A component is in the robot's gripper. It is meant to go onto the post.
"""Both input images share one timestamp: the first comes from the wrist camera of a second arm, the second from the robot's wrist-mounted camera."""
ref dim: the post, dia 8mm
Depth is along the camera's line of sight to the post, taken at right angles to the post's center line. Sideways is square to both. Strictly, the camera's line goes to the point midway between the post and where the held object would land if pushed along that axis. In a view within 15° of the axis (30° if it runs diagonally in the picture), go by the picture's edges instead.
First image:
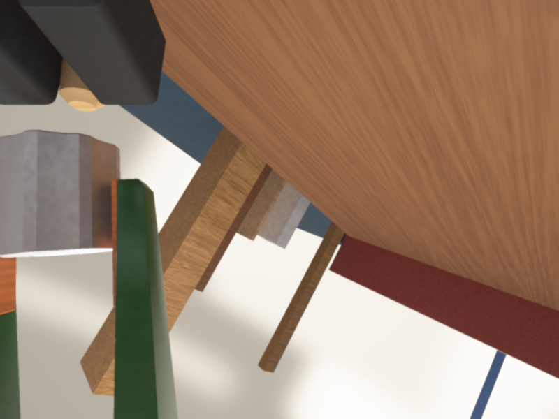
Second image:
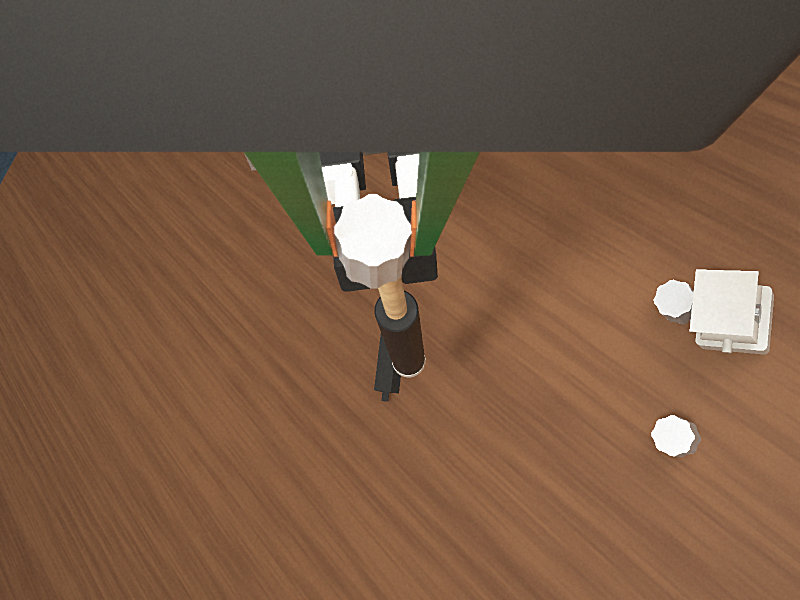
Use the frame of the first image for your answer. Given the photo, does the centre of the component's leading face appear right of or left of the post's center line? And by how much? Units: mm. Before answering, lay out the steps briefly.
Leading end at (64, 148), post at (82, 106)
Gap along the axis ≈ 8.6 mm
Pushed straight on, it lands at (68, 105)
Its miss has a component of 14.2 px left
Scale that way ≈ 6.2 px/mm
Offset = 14.2 / 6.2 = 2.3 mm
Answer: Left, 2.3 mm
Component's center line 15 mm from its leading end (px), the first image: (64, 227)
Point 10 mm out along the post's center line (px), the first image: (77, 156)
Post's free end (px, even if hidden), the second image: (385, 266)
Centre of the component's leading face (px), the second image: (373, 255)
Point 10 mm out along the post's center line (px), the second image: (382, 254)
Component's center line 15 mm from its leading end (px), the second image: (373, 236)
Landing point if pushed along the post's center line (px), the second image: (376, 265)
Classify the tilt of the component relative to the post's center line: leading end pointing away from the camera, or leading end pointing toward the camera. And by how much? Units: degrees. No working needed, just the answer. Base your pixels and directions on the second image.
Away, 2°
